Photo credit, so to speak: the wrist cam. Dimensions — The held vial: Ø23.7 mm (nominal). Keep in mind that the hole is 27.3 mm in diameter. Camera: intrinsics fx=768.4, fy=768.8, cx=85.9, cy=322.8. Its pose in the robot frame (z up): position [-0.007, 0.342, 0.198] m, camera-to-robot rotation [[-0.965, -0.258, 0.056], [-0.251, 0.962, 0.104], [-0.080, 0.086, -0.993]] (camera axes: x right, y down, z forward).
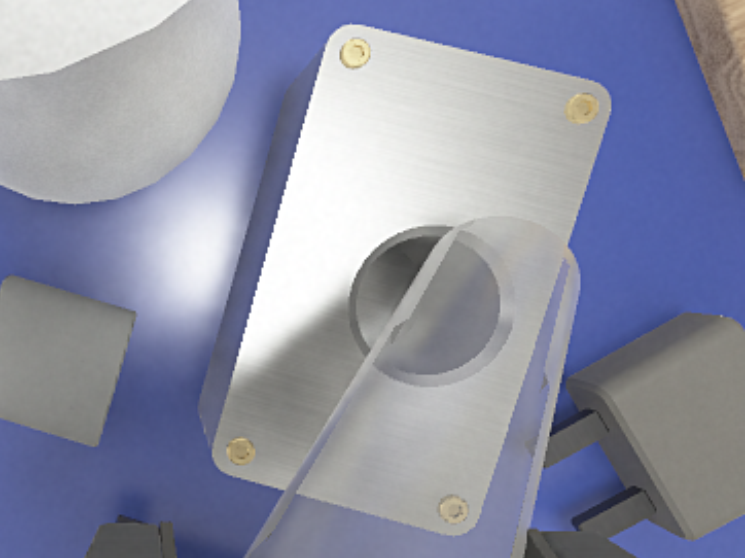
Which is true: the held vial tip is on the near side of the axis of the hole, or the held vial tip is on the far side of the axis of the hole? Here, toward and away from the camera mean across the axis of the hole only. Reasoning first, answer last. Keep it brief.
Tip at (499, 279), hole at (431, 306)
Gap along the axis ≈ 15.6 mm
Pushed straight in, it lands at (462, 277)
Its miss has a component of 26.0 px to the far side
Scale that way ≈ 5.35 px/mm
Offset = 26.0 / 5.35 = 4.9 mm
Answer: far side

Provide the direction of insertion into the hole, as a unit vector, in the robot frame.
[0.00, 0.00, -1.00]

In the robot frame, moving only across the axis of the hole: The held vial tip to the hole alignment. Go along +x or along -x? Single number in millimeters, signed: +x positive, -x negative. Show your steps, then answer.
Move toward the bottom of the picture ≈ 6.3 mm, along [-0.14, 0.99, 0.00]
Move to the far side ≈ -4.8 mm, along [-0.99, -0.14, 0.00]
x: 6.3 × -0.14 + -4.8 × -0.99 = 3.9 mm
Answer: 3.9

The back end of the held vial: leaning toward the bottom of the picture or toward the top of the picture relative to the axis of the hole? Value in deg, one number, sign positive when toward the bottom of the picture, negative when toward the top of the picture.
25

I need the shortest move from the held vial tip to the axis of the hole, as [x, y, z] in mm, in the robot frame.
[3.9, 6.9, 0.0]
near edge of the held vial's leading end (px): (435, 260)
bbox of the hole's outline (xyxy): [359, 236, 504, 376]
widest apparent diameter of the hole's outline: 147 px
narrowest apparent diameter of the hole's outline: 139 px
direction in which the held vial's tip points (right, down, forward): [0.55, -0.43, 0.72]
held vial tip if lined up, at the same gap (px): (464, 312)
